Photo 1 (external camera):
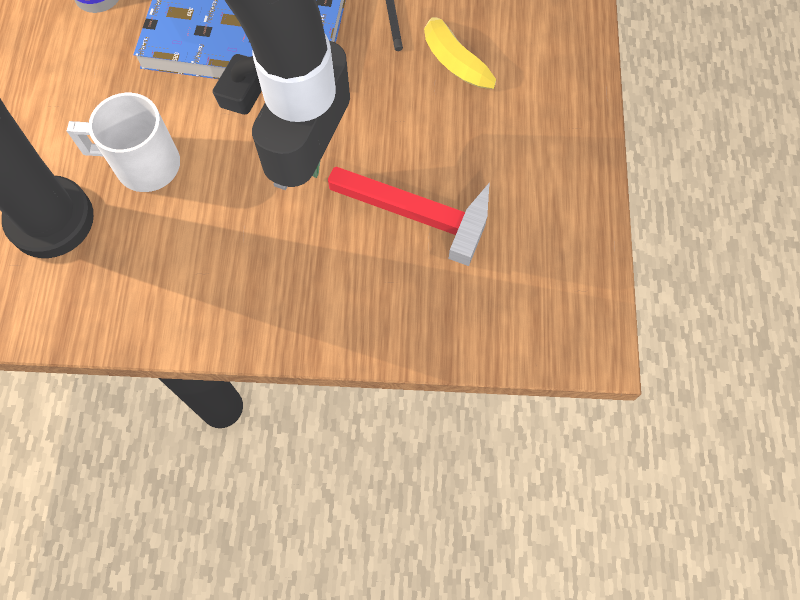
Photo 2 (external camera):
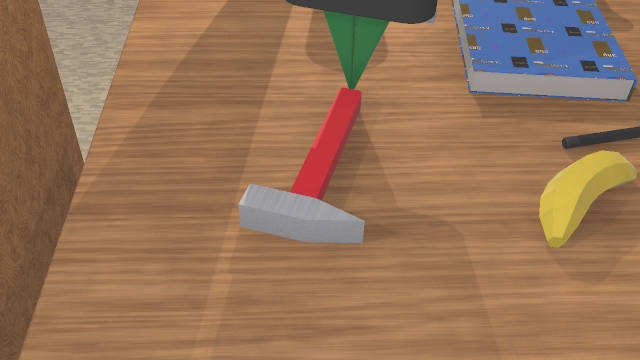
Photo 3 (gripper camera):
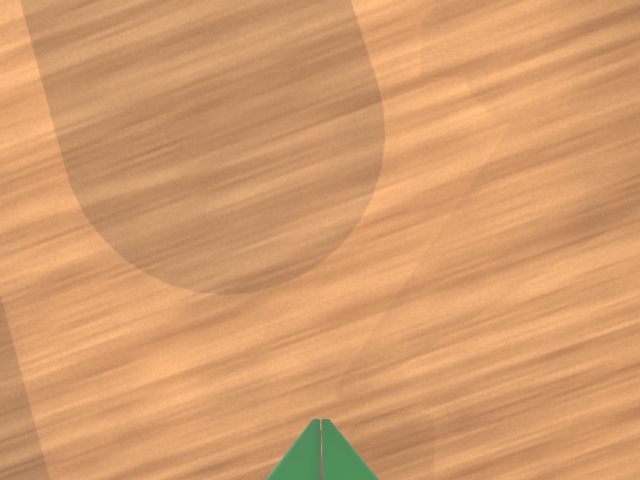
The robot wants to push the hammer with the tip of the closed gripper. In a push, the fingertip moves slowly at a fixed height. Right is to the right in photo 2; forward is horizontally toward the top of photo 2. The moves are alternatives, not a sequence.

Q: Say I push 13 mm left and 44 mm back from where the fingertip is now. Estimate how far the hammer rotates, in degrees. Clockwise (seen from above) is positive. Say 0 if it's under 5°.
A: 0

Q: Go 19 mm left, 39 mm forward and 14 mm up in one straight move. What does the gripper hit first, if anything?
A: Nothing

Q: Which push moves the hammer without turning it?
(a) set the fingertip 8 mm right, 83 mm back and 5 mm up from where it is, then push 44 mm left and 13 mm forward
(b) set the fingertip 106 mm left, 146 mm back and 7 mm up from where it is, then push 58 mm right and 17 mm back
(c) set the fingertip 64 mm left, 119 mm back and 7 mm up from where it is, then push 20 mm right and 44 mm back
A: (b)

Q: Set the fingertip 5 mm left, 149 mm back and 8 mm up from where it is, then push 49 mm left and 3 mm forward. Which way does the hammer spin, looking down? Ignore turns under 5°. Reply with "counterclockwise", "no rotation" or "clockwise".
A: counterclockwise

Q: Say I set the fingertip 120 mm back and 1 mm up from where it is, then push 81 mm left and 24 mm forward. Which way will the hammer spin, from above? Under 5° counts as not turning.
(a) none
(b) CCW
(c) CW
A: b

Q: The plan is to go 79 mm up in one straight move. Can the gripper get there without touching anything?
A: Yes

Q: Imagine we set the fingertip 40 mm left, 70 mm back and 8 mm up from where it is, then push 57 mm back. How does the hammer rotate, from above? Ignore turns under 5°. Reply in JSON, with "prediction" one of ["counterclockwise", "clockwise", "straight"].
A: {"prediction": "clockwise"}

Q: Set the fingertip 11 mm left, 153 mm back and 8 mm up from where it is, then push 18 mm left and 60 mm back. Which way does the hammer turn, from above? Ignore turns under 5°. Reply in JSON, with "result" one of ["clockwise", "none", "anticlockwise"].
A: {"result": "clockwise"}

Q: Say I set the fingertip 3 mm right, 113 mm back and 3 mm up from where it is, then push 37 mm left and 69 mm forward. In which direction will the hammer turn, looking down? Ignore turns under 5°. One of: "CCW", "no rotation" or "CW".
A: CCW

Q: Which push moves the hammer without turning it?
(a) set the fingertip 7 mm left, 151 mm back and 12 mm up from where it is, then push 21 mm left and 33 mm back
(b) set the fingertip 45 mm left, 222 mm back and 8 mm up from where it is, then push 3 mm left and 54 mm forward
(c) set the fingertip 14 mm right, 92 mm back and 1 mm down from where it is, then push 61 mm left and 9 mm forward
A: (b)

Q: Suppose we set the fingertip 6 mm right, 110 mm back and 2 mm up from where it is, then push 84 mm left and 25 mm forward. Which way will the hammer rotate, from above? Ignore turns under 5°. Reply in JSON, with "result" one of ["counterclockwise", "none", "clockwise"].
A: {"result": "counterclockwise"}

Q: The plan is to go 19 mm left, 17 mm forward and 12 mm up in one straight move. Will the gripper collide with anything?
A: No.
